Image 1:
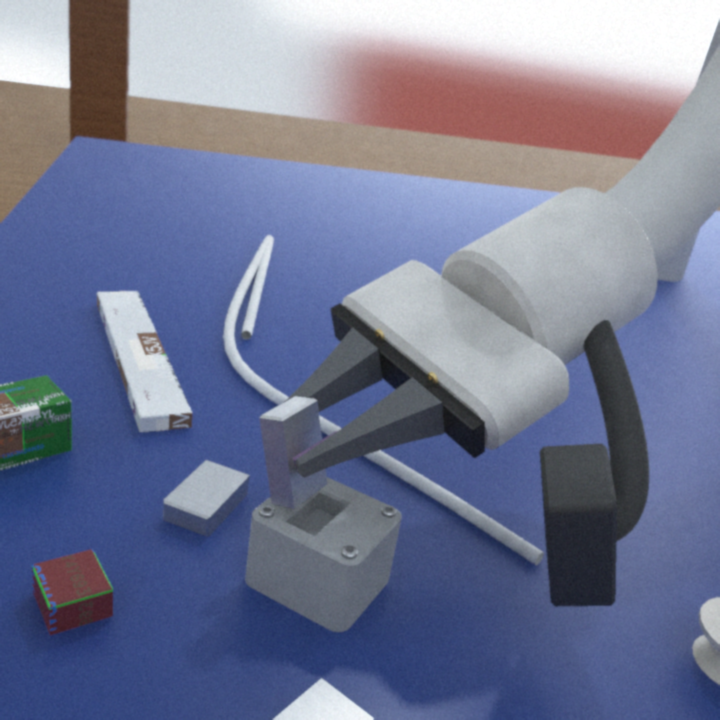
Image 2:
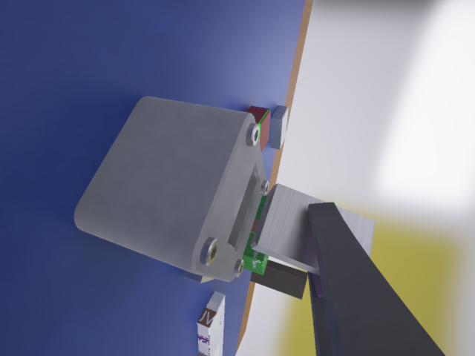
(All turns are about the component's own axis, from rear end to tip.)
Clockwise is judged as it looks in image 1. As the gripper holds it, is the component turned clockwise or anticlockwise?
anticlockwise
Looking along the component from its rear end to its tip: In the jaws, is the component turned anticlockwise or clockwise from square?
anticlockwise
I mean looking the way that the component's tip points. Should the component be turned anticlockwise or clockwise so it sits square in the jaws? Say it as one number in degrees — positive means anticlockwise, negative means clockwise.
-22
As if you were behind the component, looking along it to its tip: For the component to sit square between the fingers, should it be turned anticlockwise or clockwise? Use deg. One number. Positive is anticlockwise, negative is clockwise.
-22
